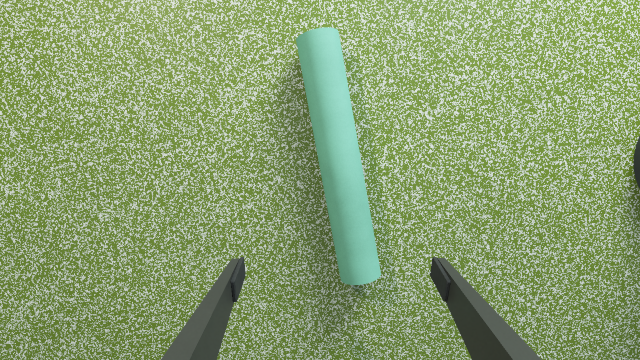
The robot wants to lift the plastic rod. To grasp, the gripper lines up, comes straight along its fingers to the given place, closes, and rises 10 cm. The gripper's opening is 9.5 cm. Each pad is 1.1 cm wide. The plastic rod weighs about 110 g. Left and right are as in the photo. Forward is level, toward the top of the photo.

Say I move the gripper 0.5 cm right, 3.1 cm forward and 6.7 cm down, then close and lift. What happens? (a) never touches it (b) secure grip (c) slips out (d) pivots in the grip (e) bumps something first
b

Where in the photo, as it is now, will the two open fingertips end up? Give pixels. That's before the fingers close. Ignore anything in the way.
[272, 189] and [406, 189]

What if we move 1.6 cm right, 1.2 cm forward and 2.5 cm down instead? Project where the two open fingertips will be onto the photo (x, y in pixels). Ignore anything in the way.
[282, 231] and [444, 230]

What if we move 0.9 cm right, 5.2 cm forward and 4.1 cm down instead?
[272, 161] and [424, 161]
